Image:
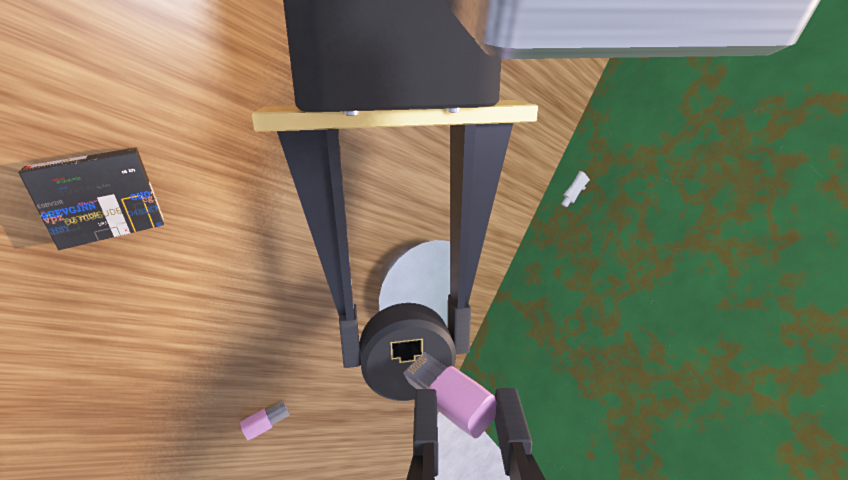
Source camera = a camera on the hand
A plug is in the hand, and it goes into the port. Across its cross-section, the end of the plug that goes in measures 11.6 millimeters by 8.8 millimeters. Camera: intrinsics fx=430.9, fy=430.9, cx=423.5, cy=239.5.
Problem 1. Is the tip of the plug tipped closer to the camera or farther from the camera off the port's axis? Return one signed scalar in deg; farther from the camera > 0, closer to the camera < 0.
-7
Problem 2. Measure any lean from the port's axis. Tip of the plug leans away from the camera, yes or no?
No
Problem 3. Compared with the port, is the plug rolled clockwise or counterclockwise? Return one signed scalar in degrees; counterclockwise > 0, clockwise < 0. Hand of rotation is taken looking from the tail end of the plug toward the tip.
24
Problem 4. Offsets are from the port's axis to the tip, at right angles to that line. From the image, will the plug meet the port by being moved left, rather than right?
Yes
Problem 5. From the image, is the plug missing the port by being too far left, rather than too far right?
No
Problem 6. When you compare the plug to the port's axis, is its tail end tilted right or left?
Right
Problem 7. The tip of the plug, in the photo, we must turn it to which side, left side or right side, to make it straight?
right
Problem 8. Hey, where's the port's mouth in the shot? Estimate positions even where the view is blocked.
(407, 348)
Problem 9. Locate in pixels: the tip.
(416, 367)
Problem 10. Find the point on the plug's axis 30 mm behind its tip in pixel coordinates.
(473, 409)
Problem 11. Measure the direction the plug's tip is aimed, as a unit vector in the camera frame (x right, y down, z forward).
[-0.65, -0.26, 0.71]
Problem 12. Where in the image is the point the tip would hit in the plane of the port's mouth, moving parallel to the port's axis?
(411, 347)
